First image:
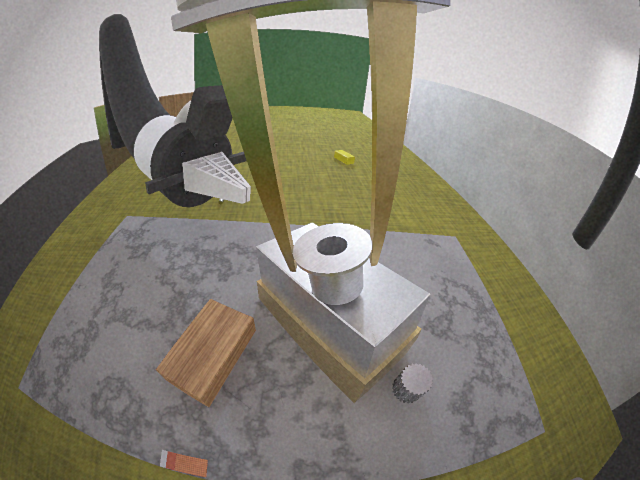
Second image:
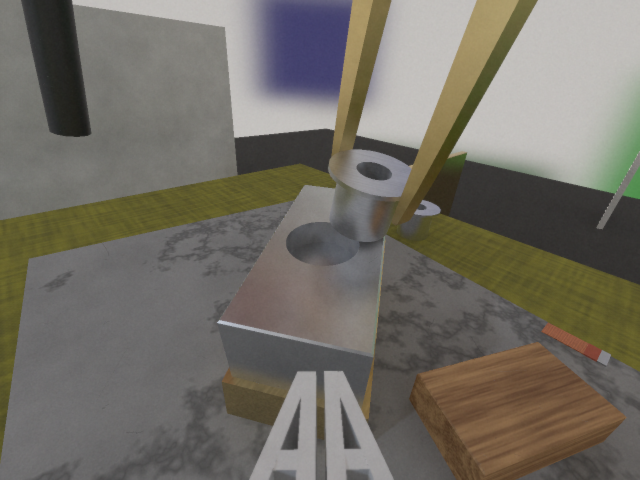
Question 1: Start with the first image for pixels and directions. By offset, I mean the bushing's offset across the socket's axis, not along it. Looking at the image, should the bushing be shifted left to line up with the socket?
Yes
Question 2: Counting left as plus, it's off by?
-1.5 mm
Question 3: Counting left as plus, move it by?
1.5 mm
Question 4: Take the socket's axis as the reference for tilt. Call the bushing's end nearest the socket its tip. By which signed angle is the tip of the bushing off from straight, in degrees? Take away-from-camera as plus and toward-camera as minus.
+4°
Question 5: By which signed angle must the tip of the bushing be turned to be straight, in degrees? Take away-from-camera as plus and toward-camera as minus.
-4°
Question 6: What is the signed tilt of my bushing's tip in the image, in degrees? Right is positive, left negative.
8°
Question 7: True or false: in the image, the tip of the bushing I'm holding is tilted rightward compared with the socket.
True
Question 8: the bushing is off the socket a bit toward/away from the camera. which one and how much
toward, 20.8 mm
